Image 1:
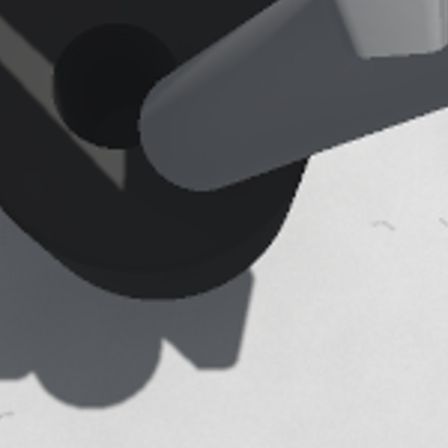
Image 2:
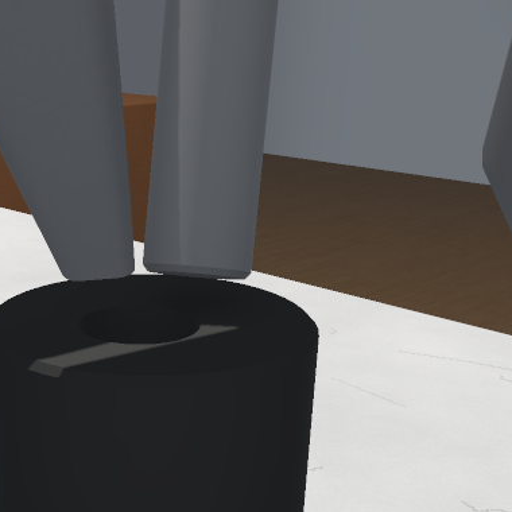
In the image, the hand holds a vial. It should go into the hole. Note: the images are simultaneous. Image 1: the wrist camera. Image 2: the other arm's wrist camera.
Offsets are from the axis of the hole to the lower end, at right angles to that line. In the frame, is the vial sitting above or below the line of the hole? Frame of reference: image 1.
Below
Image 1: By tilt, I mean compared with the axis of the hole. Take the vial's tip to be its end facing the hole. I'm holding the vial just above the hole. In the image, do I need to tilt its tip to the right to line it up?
Yes
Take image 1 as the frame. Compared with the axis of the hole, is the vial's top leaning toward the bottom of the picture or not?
yes
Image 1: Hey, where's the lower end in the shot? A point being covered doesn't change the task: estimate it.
(197, 130)
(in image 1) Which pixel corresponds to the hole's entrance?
(117, 86)
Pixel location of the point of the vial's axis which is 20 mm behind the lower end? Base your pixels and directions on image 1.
(246, 105)
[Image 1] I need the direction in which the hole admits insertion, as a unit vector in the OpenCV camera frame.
[-0.10, 0.12, 0.99]
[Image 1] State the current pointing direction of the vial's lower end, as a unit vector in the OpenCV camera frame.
[-0.41, 0.08, 0.91]
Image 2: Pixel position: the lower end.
(196, 275)
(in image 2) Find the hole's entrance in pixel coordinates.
(139, 323)
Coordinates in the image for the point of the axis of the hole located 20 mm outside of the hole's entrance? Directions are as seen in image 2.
(140, 183)
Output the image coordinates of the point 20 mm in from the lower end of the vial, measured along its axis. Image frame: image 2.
(208, 141)
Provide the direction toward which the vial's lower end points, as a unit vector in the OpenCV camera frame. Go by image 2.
[-0.09, 0.99, 0.10]
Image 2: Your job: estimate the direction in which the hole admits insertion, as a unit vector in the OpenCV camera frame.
[0.00, 0.92, 0.40]
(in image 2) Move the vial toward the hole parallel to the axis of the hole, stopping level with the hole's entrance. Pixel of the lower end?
(195, 303)
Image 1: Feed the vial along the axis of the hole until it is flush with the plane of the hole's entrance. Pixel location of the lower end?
(198, 136)
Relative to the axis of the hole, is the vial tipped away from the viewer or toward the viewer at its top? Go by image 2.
away
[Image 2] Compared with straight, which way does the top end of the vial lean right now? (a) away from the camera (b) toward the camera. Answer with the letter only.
a
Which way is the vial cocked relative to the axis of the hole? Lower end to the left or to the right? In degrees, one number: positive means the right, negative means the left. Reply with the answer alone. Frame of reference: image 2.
-4
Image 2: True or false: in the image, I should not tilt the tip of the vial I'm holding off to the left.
True
